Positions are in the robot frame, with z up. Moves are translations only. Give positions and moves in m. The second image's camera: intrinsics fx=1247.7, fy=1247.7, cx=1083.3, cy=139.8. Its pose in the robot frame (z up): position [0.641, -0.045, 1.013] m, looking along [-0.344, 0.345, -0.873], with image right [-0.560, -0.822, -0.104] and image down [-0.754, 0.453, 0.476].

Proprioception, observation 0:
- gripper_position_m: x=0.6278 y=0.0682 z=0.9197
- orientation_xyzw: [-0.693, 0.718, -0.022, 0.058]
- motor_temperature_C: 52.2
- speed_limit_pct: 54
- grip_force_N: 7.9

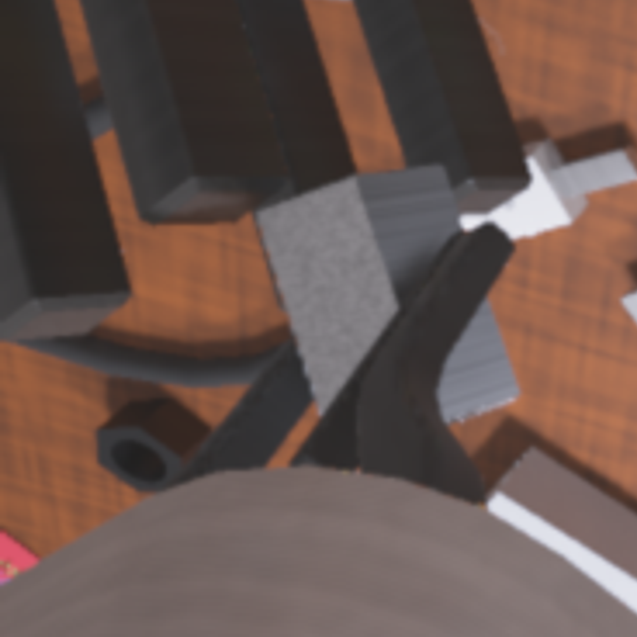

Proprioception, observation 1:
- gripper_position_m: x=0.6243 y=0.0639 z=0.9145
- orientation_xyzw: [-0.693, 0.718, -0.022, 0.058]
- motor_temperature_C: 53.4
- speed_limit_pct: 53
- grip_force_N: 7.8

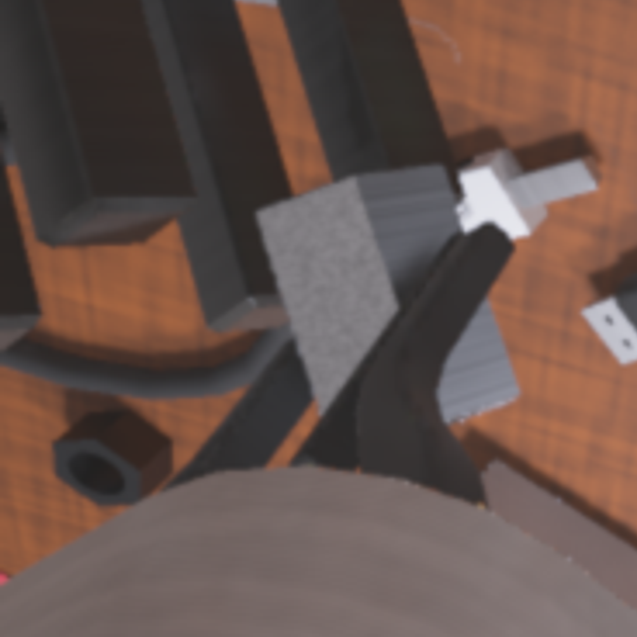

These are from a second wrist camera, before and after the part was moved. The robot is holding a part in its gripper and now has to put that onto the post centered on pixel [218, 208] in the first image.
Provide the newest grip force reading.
7.8 N
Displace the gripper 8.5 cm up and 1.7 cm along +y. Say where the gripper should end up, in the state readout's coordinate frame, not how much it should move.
x=0.6243 y=0.0809 z=0.9995
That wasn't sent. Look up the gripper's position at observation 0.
x=0.6278 y=0.0682 z=0.9197
